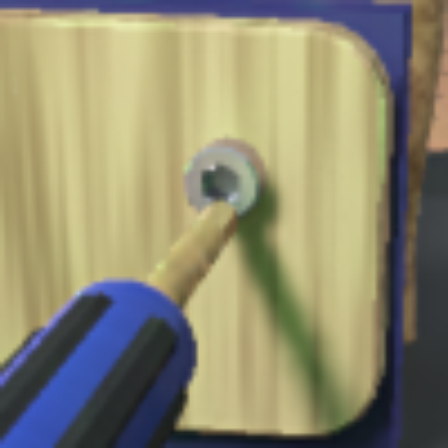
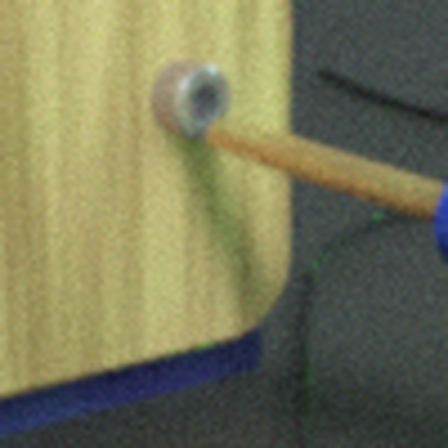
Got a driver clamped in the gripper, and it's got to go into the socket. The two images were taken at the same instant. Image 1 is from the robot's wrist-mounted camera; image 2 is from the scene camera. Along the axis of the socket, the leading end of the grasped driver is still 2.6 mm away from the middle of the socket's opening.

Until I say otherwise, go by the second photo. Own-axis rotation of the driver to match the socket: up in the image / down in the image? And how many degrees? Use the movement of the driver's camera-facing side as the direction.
Can't tell exactly from this view: somewhere between 19.0° up and 10.0° down. I'd look again from closer, or from another side.
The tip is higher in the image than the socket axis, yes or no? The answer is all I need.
No
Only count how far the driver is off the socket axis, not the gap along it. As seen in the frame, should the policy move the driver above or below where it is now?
Above
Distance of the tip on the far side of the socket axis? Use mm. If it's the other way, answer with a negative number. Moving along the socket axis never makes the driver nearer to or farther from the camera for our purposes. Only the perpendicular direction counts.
2
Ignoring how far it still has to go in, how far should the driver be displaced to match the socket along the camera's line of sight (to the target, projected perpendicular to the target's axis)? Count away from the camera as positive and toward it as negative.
-2 mm
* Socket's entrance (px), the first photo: [220, 185]
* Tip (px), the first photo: [221, 217]
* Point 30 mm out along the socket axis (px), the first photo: [168, 243]
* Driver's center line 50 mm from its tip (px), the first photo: [131, 341]
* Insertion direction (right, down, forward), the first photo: [0.12, -0.38, 0.92]
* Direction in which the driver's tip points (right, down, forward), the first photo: [0.11, -0.39, 0.91]
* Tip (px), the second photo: [220, 132]
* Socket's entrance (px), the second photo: [205, 103]
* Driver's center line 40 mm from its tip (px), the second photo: [412, 195]
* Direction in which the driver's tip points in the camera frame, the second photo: [-0.68, -0.12, 0.72]
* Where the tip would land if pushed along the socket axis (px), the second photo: [208, 128]
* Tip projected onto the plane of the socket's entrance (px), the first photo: [225, 212]
